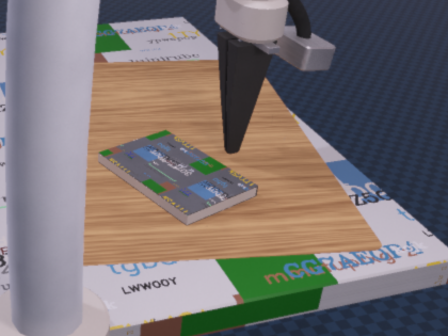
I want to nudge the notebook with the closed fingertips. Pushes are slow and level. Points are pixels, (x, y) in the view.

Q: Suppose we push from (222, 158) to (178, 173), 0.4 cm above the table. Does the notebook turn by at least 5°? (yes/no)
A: no
